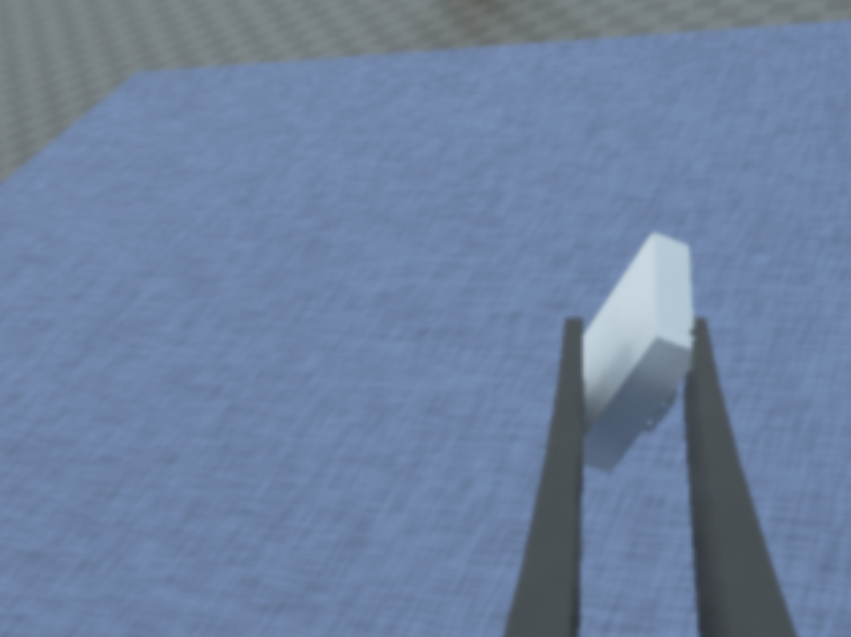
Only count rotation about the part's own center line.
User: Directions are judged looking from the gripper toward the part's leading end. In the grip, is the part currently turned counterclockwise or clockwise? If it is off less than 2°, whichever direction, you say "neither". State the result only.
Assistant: clockwise

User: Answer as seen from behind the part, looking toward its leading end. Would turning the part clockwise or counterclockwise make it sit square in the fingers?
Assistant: counterclockwise
